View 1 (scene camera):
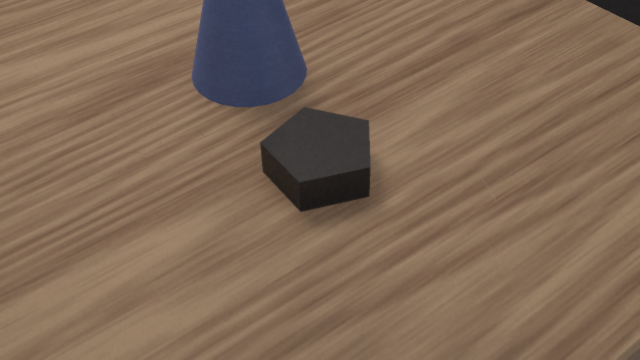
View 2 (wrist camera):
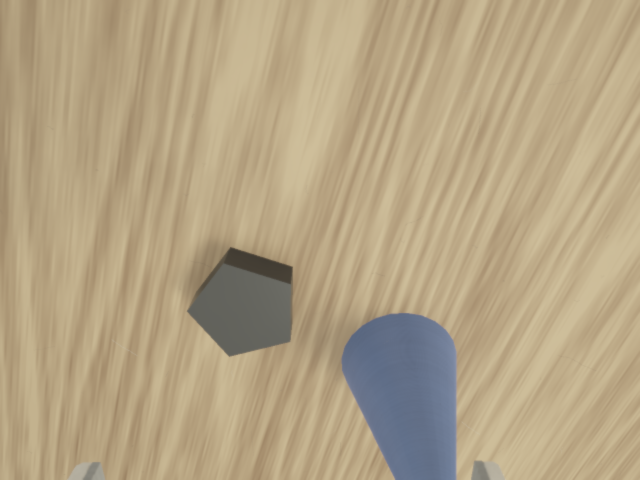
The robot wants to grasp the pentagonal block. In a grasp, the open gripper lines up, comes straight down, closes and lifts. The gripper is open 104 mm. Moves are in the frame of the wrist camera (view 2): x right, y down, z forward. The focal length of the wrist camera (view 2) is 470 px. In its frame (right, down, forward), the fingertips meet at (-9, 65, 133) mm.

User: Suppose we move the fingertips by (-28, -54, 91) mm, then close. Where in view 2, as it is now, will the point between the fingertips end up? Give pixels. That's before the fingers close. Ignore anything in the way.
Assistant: (242, 261)

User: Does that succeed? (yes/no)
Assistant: no

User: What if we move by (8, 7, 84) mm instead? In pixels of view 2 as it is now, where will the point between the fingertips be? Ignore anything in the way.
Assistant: (316, 395)
